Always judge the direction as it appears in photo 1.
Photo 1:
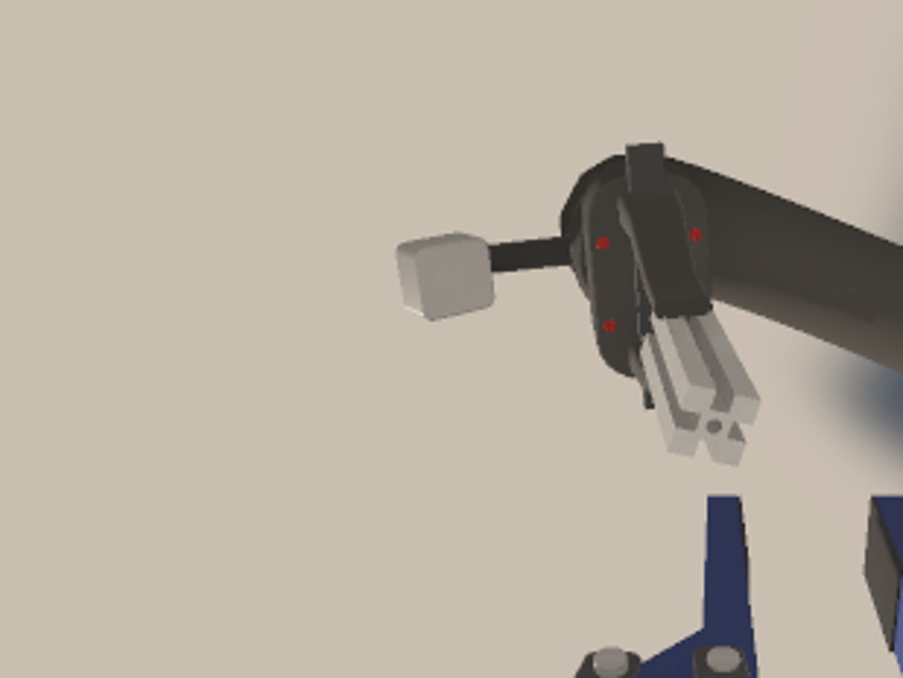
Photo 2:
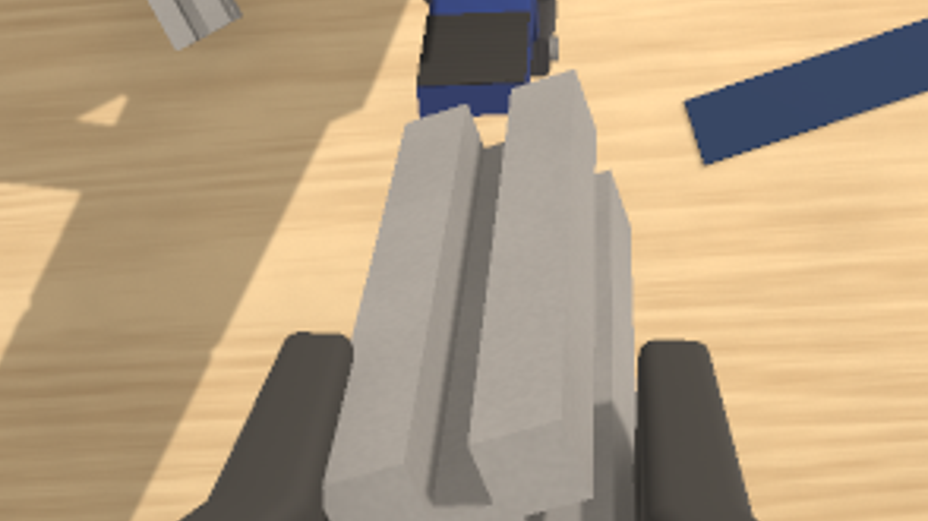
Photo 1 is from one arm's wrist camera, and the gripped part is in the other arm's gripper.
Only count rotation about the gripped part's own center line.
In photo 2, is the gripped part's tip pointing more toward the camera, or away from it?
Away
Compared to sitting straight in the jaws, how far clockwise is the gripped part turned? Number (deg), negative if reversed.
+20
